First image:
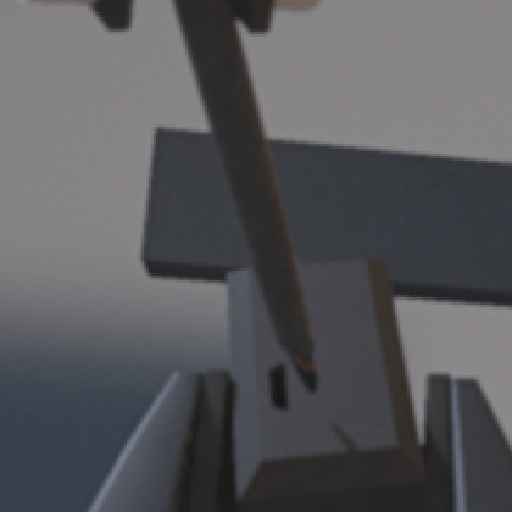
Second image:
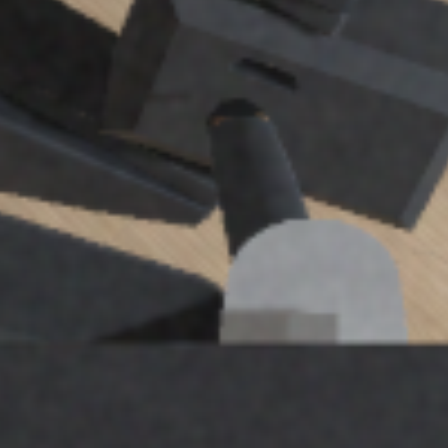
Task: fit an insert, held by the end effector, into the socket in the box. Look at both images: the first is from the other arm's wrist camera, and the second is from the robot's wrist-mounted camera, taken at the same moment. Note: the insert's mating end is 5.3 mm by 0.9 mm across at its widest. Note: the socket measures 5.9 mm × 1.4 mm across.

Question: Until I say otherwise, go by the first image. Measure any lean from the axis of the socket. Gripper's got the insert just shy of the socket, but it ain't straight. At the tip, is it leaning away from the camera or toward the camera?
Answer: Toward
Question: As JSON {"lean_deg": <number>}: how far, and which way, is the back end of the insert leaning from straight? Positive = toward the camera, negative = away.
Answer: {"lean_deg": -7}
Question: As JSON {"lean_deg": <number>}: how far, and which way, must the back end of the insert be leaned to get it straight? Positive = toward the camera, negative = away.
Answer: {"lean_deg": 7}
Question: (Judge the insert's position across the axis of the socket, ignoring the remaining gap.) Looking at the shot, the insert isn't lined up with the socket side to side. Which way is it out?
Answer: Right
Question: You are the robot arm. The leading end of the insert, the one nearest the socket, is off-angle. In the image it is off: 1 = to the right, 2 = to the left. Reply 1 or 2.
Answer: 1
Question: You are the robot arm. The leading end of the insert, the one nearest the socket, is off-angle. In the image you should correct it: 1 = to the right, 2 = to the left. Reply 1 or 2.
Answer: 2
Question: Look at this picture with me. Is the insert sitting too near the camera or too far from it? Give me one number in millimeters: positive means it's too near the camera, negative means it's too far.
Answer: +2 mm
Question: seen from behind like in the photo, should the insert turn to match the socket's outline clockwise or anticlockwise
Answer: clockwise
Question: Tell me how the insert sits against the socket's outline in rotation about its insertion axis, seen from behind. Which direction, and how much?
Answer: Counterclockwise, 21 degrees
